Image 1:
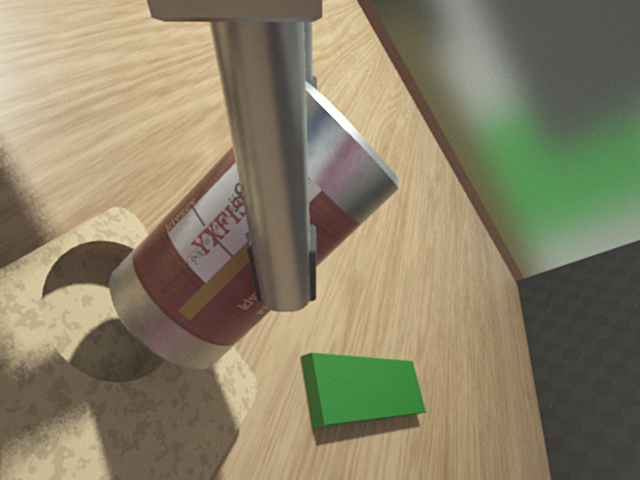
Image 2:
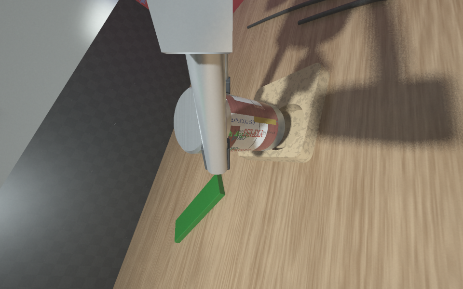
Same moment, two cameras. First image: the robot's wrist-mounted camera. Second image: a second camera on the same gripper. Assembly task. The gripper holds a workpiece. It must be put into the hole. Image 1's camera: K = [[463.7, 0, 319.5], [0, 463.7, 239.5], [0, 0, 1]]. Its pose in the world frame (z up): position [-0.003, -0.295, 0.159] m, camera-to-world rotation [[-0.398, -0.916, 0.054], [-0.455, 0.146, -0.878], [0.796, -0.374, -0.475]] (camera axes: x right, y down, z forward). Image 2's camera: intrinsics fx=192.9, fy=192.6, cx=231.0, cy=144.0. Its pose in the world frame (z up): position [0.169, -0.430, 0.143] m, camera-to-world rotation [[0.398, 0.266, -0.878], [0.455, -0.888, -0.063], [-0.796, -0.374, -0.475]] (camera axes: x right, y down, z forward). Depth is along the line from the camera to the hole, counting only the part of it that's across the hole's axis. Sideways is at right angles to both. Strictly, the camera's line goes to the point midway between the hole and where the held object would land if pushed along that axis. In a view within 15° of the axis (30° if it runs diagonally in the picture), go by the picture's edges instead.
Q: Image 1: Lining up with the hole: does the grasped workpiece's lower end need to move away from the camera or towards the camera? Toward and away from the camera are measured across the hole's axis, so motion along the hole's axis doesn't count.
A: Towards
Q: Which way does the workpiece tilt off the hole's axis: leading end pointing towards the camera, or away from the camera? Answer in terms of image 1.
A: Towards
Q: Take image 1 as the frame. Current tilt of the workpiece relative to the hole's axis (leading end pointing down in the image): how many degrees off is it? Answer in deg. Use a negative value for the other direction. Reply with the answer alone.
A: 18
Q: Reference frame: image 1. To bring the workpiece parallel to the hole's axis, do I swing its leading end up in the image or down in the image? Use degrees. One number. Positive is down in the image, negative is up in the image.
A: -18
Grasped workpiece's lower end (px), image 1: (165, 317)
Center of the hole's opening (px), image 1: (117, 308)
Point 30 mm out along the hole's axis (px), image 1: (172, 279)
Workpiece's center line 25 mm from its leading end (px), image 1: (213, 270)
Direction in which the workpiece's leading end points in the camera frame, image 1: [-0.71, 0.68, 0.16]
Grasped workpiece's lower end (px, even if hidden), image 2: (265, 127)
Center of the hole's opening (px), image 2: (282, 126)
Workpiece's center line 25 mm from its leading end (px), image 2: (249, 126)
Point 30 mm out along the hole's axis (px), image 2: (260, 113)
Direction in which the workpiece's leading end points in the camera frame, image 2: [0.71, 0.00, 0.70]
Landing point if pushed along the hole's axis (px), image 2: (272, 131)
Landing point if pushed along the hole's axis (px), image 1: (146, 326)
